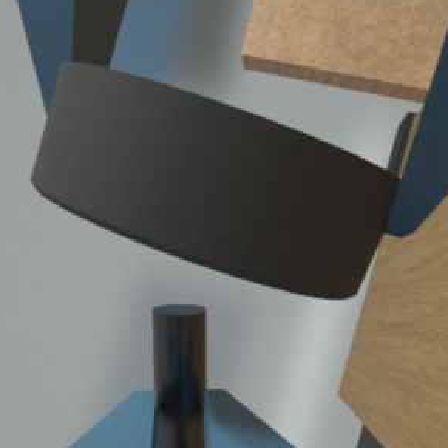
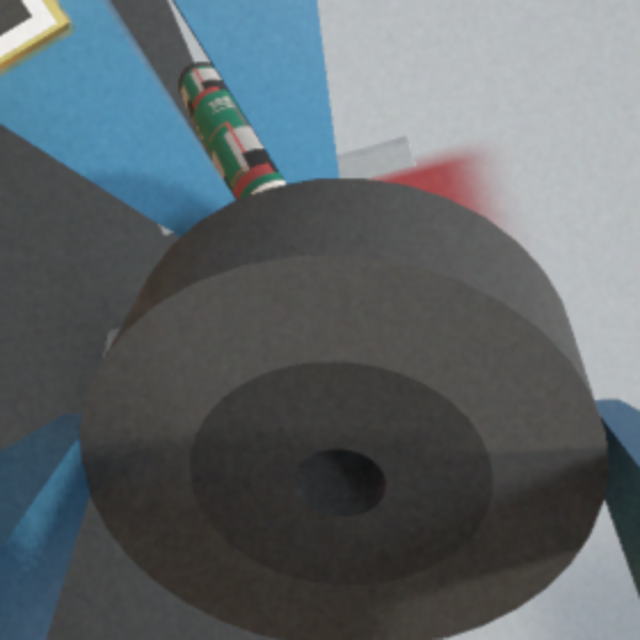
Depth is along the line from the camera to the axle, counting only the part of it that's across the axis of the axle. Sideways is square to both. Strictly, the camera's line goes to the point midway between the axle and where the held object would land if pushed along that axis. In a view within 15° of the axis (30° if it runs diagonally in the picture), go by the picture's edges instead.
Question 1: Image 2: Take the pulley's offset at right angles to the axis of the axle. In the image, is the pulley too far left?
Yes

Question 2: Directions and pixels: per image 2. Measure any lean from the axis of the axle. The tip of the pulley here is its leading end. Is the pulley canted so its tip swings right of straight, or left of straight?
Right
